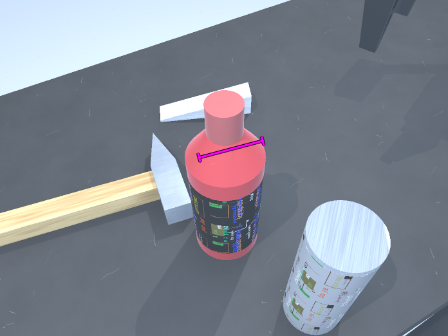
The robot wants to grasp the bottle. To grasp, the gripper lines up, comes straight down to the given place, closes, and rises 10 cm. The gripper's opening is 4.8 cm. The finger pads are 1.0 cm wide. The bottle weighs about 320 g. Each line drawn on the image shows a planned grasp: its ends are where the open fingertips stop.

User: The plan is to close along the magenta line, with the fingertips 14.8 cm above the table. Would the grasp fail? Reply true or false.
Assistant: true
